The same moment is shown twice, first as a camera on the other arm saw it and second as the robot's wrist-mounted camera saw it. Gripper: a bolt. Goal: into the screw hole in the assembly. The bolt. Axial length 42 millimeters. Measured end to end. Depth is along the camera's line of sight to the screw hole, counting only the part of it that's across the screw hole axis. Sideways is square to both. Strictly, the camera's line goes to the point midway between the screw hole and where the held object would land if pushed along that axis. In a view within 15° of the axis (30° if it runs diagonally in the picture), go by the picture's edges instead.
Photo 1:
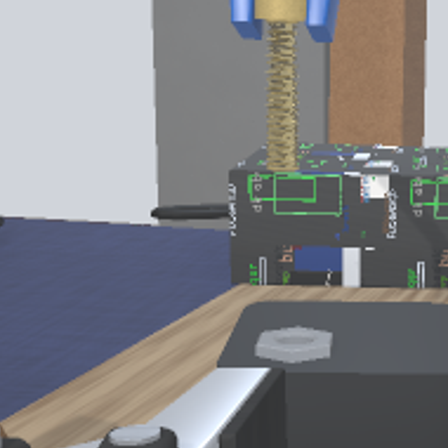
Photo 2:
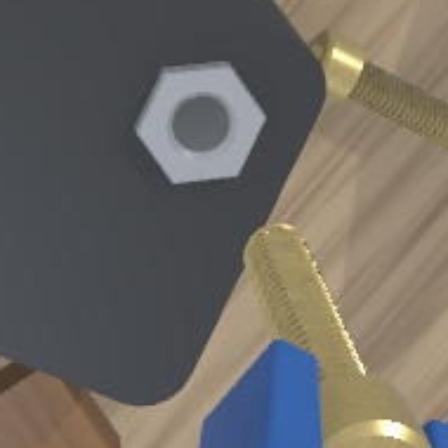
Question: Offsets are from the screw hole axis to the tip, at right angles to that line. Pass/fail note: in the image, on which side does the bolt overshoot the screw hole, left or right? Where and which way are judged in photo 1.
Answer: Left

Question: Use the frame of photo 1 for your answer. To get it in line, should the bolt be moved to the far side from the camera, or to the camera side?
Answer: To the far side from the camera, 1.7 mm.
